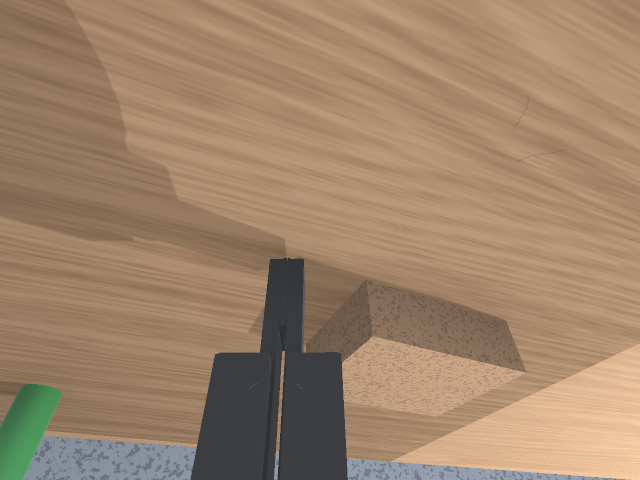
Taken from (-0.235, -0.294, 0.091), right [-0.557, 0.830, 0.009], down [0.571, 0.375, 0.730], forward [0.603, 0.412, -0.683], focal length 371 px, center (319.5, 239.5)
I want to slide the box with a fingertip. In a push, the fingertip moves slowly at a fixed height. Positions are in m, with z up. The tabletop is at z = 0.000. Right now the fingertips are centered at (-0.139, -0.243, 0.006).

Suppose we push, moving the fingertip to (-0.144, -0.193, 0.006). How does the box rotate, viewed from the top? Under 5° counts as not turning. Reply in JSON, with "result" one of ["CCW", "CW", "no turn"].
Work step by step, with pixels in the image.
The push goes from (288, 272) to (399, 306).
In the image, it goes mostly right.
The center of mass is at (406, 357). Projected to the push's height, it's at (403, 343).
The push's line passes above the center of mass.
Pushing right, above the center of mass, turns it clockwise.
Answer: {"result": "CW"}

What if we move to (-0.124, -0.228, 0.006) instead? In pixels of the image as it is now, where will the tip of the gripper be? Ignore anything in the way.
(301, 303)

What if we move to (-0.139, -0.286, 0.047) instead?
(129, 345)
